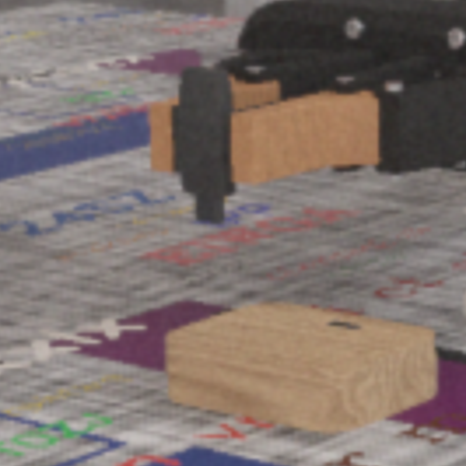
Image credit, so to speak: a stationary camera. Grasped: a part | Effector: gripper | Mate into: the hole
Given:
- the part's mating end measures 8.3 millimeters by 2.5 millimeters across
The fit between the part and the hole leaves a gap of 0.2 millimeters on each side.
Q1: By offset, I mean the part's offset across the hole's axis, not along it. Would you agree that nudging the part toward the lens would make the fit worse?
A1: No
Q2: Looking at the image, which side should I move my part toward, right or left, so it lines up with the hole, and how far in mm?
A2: Right, 30.2 mm
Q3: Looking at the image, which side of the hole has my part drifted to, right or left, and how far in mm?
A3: Left, 30.2 mm
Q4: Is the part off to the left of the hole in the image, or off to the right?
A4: It's off to the left.
